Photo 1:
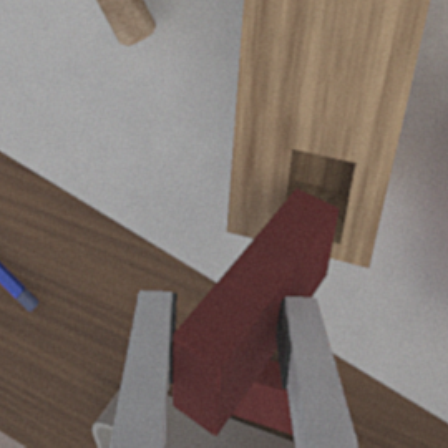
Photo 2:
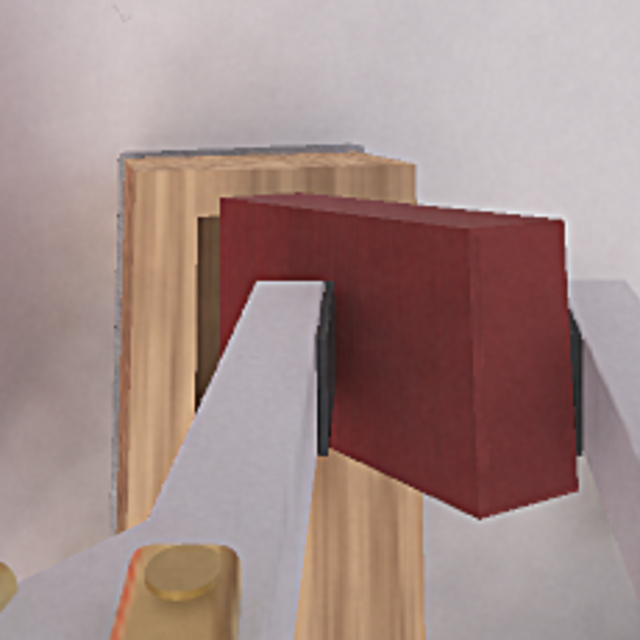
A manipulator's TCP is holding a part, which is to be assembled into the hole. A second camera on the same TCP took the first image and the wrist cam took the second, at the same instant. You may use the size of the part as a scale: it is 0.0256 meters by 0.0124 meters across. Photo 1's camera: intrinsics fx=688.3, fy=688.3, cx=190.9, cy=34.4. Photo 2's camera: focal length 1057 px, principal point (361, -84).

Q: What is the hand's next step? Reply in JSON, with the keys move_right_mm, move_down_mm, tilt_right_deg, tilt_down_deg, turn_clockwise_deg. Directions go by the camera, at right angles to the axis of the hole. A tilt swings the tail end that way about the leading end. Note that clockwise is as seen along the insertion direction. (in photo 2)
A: {"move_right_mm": 0.8, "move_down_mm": 5.7, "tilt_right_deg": -18, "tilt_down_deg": 2, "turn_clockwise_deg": 0}
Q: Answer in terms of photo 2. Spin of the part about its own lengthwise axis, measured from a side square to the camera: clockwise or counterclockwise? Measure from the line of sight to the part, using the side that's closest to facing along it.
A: Counterclockwise
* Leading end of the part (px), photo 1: (313, 230)
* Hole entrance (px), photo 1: (317, 198)
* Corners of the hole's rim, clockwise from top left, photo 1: (292, 148), (356, 162), (340, 244), (281, 229)
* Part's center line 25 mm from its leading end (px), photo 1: (266, 292)
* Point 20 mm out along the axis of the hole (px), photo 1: (305, 250)
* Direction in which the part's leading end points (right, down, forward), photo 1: [0.59, -0.41, 0.70]
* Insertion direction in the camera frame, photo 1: [0.30, -0.47, 0.83]
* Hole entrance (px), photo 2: (255, 321)
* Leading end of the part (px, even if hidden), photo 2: (258, 289)
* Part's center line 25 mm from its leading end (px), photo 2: (354, 315)
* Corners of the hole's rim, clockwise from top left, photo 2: (197, 216), (312, 212), (313, 427), (194, 438)
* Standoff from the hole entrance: 7 mm
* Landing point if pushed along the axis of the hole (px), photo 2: (250, 281)
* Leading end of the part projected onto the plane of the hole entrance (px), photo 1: (317, 213)
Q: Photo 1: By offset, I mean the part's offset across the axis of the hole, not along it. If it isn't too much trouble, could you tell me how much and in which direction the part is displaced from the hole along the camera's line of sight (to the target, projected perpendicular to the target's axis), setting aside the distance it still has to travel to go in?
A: 6 mm away from the camera
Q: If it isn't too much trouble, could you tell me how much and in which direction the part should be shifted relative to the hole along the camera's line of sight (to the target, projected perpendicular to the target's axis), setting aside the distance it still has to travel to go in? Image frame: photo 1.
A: 6 mm toward the camera
